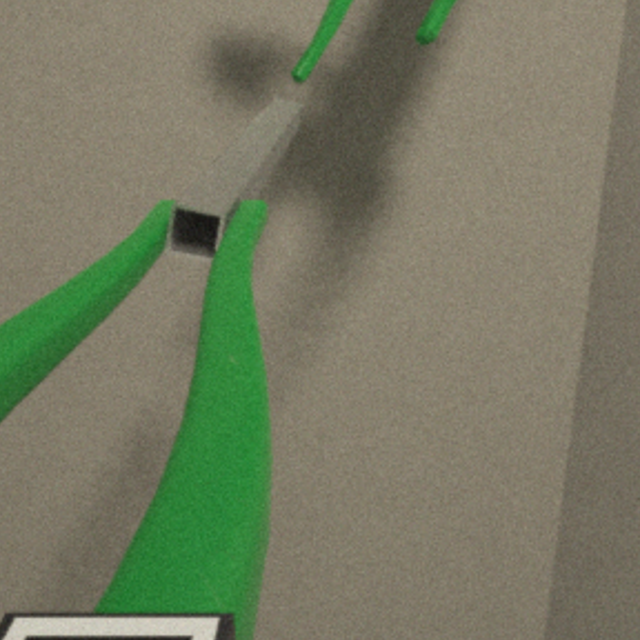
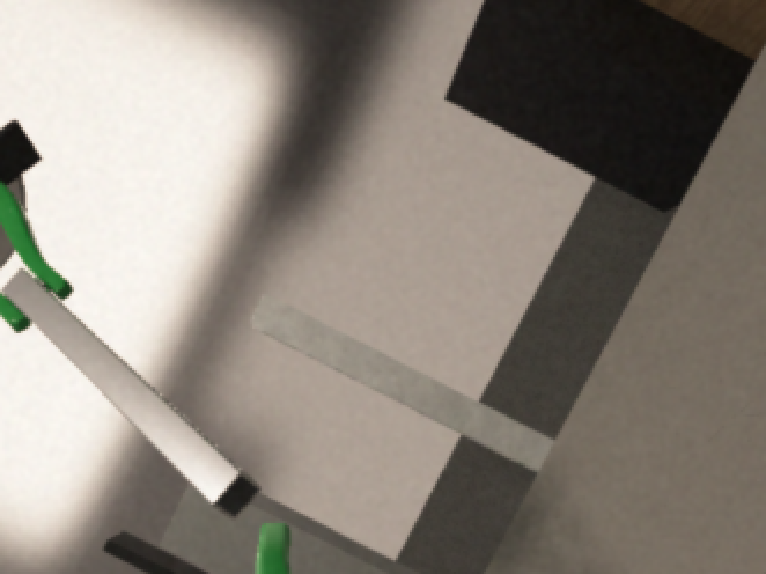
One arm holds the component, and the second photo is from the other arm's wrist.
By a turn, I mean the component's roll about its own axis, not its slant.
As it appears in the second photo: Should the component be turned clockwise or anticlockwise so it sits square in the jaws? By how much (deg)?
12° clockwise
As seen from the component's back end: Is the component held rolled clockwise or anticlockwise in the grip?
Clockwise
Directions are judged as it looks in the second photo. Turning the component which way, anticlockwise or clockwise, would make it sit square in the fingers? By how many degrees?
12° clockwise
